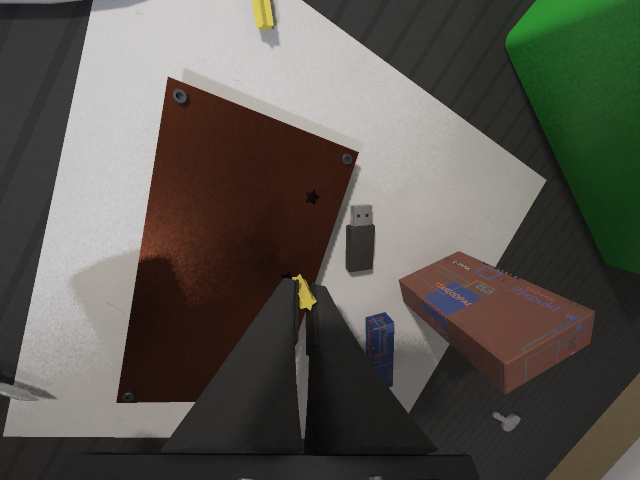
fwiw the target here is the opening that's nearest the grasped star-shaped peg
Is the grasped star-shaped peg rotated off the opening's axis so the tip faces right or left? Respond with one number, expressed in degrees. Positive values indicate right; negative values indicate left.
0

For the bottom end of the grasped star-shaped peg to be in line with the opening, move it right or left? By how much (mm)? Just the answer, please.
left, 4.9 mm
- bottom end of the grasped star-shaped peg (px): (297, 280)
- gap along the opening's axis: 10.7 mm
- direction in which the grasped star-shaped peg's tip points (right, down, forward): [-0.24, -0.19, 0.95]

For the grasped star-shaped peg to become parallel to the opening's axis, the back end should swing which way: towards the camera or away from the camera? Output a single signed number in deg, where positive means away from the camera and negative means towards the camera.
8

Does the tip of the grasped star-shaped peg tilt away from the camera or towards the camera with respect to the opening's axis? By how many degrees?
away, 8°

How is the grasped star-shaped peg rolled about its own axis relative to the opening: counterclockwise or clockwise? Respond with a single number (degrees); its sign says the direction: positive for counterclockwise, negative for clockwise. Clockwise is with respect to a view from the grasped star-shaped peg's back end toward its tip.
-1
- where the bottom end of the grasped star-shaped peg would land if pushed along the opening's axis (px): (294, 271)

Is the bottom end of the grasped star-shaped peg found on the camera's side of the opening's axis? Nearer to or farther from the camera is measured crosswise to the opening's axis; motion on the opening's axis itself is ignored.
yes

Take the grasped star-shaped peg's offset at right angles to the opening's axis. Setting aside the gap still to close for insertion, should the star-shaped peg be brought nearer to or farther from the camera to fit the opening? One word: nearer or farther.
farther
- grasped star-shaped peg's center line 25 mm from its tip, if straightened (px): (309, 307)
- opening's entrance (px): (287, 278)
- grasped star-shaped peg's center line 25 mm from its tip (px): (306, 300)
